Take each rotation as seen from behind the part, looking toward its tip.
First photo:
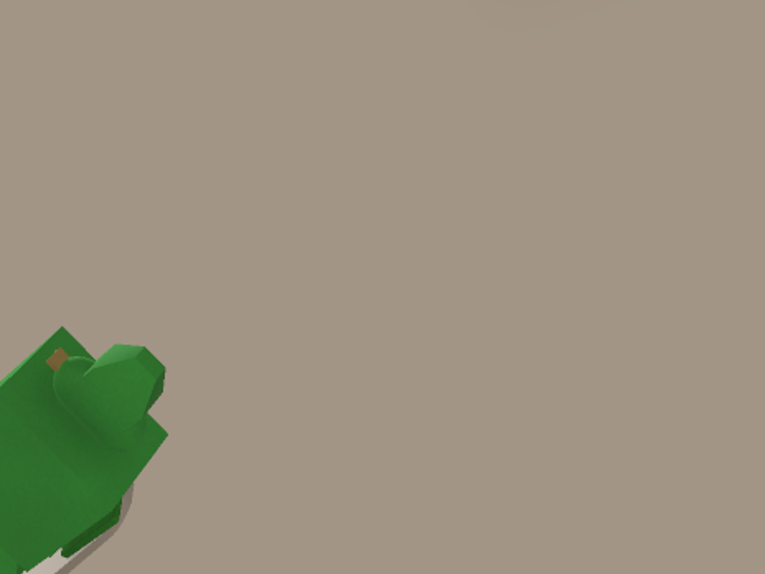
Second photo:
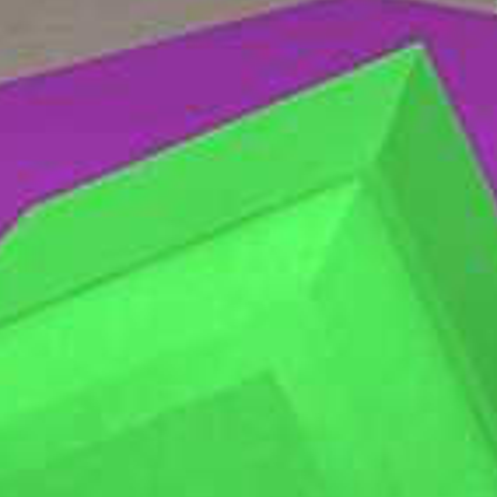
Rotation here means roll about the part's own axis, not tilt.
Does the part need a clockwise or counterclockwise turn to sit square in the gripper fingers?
clockwise
